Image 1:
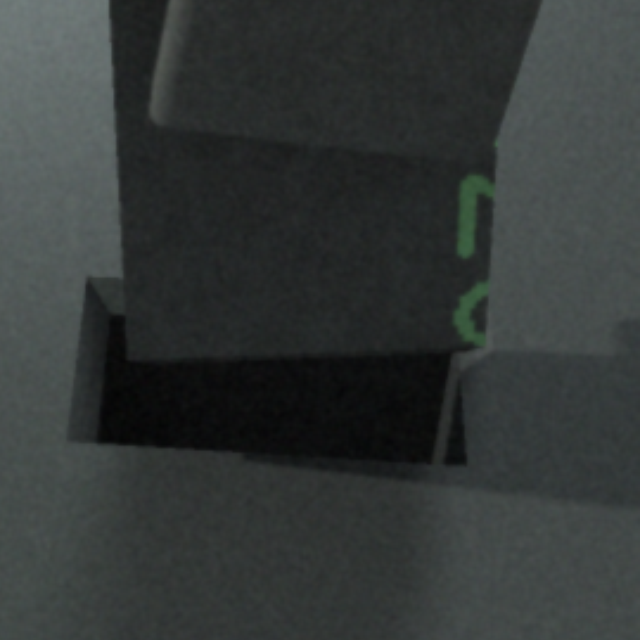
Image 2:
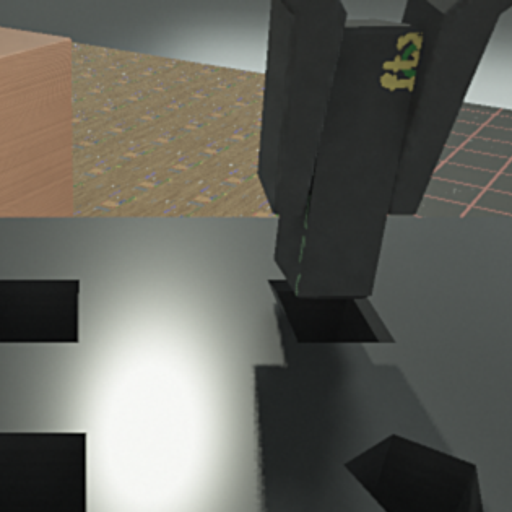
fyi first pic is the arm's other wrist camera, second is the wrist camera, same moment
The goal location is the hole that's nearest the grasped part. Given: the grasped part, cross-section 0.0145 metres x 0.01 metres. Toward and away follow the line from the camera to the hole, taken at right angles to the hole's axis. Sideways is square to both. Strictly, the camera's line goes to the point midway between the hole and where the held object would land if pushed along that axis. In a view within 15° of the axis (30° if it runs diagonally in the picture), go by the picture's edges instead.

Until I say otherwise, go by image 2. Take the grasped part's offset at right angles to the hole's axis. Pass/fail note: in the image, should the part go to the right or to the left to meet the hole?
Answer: To the right

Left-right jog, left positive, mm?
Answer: -2 mm

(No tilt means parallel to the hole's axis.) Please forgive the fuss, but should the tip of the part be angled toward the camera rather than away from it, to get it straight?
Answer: No

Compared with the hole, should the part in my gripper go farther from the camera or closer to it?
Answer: It should go farther from the camera.

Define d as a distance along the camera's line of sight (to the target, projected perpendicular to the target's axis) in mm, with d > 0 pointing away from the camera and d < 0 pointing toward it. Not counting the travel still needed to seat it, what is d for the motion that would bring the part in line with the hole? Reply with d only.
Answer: 1

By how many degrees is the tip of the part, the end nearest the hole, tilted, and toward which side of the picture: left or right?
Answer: 3° to the right

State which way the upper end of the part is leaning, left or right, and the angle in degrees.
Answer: Left, 3 degrees
